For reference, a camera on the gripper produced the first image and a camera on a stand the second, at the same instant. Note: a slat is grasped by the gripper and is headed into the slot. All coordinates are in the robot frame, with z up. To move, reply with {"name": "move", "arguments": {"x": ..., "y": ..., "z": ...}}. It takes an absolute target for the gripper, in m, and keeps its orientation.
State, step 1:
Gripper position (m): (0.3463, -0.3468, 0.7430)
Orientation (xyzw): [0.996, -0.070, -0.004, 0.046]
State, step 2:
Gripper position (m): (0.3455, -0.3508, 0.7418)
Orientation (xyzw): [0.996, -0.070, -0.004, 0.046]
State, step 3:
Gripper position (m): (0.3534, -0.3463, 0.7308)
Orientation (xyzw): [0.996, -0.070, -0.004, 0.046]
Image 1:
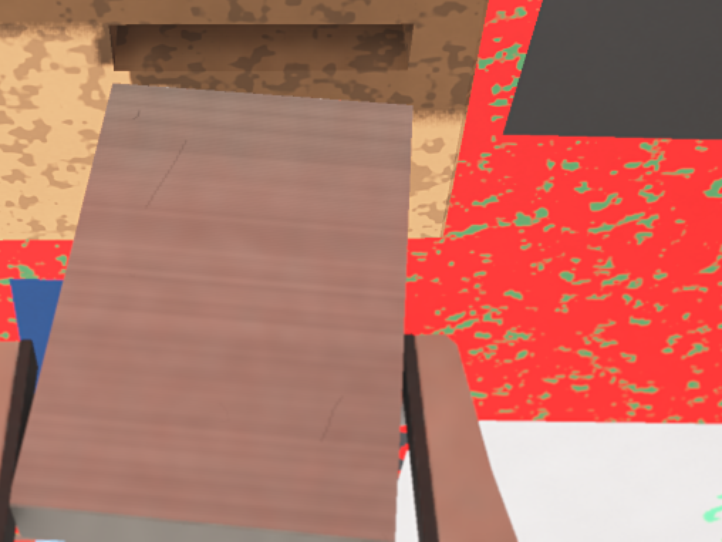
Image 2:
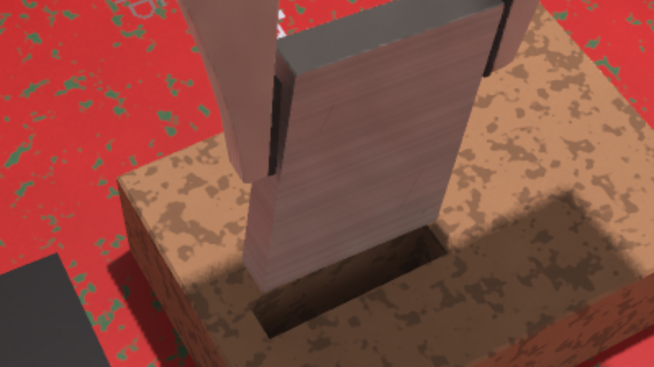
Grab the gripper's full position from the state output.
(0.3534, -0.3463, 0.7308)

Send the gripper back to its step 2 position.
{"name": "move", "arguments": {"x": 0.3455, "y": -0.3508, "z": 0.7418}}

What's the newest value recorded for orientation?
[0.996, -0.070, -0.004, 0.046]
